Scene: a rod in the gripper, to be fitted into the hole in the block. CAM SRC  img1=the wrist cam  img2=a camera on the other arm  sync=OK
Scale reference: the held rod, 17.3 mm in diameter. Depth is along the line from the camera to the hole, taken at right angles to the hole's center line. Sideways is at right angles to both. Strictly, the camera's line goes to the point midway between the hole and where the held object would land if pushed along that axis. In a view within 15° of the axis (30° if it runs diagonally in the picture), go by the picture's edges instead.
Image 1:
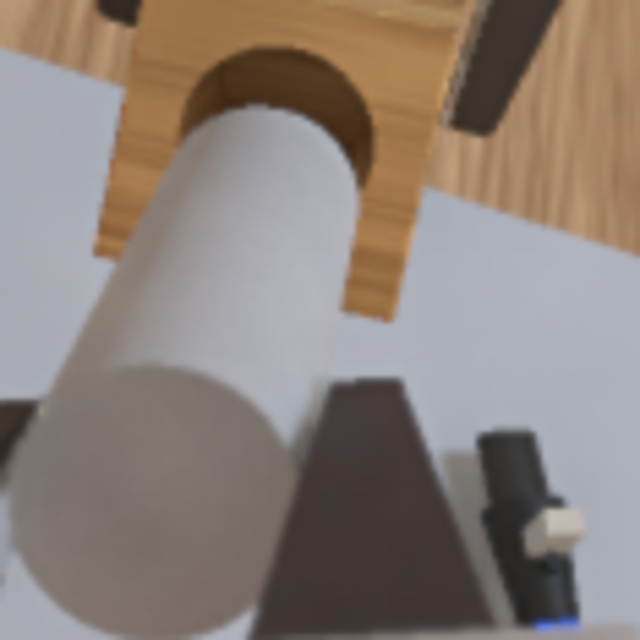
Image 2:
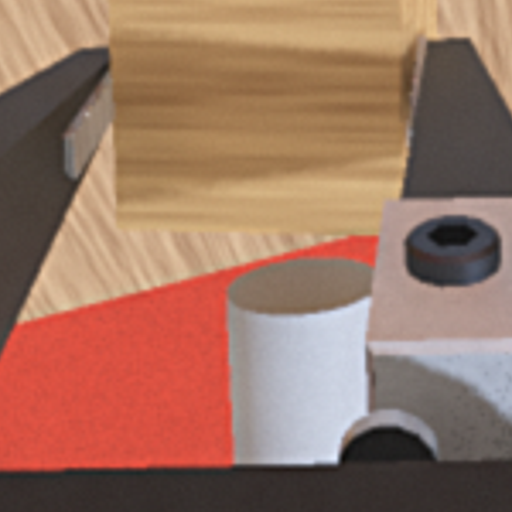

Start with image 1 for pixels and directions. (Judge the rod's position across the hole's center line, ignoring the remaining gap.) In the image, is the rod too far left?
No

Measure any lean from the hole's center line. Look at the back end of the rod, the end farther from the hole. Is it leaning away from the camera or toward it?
Toward it

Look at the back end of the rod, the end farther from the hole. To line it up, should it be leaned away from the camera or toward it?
Away

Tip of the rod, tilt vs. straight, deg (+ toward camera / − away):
-3°

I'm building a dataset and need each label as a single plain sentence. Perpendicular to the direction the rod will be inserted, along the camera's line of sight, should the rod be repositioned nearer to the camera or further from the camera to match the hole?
It should be repositioned nearer to the camera.
